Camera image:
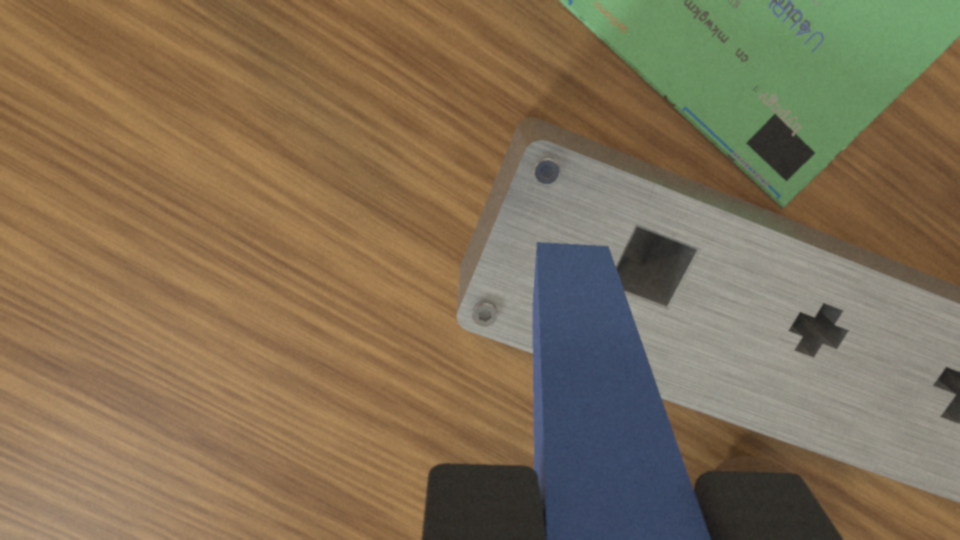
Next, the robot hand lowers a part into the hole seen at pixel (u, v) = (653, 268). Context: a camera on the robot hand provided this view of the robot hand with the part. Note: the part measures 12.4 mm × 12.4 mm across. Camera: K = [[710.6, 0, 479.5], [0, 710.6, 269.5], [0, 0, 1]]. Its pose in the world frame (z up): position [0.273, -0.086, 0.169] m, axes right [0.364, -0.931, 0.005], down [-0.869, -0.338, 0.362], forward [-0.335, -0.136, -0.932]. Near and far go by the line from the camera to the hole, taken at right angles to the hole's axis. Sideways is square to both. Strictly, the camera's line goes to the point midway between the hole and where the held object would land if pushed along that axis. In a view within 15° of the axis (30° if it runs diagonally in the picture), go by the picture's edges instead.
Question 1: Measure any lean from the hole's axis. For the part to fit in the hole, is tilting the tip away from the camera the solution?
No
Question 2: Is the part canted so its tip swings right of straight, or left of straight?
Right
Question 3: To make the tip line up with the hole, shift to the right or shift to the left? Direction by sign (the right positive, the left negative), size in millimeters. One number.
15
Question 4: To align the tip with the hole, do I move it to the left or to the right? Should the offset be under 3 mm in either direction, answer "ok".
Right
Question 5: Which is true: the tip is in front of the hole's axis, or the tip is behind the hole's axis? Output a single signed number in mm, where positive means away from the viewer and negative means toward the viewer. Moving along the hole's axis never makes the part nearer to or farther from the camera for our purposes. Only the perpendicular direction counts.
-17
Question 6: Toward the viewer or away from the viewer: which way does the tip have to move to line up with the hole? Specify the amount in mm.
Away, 17 mm
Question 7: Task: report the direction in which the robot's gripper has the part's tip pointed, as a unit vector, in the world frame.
[0.00, -0.08, -1.00]
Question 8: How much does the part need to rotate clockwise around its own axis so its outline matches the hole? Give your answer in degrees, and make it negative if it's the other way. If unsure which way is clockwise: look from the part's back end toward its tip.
19
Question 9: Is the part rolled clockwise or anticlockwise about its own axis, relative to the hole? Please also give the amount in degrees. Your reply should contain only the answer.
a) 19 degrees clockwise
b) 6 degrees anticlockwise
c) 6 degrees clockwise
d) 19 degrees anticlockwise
d
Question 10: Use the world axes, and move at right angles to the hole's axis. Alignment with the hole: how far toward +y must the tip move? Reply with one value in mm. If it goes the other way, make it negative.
-22
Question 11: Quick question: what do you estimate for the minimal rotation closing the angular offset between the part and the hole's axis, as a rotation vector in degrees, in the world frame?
[4, 0, 0]
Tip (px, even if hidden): (569, 276)
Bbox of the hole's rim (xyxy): [608, 227, 698, 307]
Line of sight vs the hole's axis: 25 degrees
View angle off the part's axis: 20 degrees
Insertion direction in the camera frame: [0.00, -0.36, 0.93]
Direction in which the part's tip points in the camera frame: [0.06, -0.33, 0.94]
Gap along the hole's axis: 24 mm
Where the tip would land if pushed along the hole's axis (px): (555, 234)
